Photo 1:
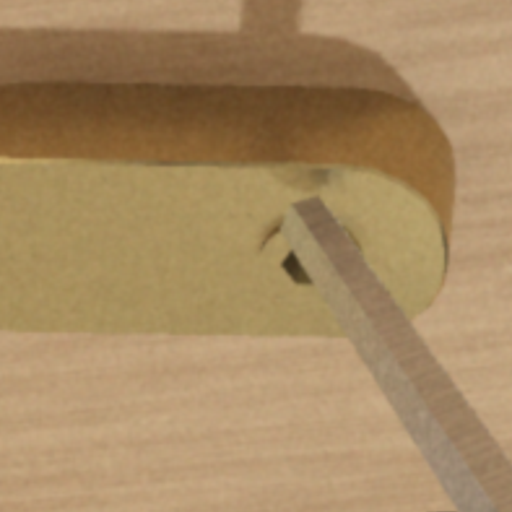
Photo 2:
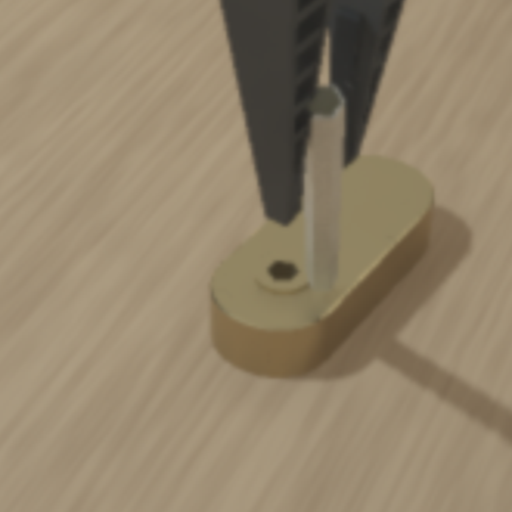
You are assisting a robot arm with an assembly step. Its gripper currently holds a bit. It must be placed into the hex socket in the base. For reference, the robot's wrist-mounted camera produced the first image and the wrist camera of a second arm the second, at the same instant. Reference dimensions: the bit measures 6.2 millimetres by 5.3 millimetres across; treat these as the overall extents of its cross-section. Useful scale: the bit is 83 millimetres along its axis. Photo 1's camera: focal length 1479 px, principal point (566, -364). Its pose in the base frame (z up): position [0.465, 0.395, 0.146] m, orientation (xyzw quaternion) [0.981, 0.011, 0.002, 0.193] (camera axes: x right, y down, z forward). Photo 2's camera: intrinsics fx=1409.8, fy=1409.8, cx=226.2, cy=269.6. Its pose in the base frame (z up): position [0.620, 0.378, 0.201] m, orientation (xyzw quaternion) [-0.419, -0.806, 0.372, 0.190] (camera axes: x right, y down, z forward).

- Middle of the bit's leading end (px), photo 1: (305, 220)
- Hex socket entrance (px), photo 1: (310, 265)
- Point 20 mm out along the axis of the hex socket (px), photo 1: (279, 415)
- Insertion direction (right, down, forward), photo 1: [0.00, -0.38, 0.93]
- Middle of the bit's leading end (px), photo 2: (322, 279)
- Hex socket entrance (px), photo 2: (283, 271)
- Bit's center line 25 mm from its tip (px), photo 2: (322, 236)
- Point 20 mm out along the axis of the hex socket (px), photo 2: (285, 192)
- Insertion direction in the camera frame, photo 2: [0.01, 0.76, 0.65]
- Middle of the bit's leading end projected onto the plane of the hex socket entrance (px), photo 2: (321, 289)
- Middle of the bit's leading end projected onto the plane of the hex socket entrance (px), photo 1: (309, 202)
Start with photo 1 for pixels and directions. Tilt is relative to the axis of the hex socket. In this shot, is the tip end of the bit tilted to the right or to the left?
It's tilted to the left.
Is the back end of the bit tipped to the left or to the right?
right
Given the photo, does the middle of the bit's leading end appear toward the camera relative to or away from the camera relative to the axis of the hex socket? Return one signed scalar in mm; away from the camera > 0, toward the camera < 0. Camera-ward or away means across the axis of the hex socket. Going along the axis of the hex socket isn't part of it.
-9.3
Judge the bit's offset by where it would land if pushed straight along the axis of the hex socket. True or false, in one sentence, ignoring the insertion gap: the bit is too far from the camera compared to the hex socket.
False, it is not too far from the camera.
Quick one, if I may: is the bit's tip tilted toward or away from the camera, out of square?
Away
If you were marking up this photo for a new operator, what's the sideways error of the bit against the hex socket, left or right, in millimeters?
Left, 1.6 mm
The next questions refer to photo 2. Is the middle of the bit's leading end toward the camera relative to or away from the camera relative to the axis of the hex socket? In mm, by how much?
5.2 mm toward
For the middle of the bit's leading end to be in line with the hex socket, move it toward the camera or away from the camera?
Away
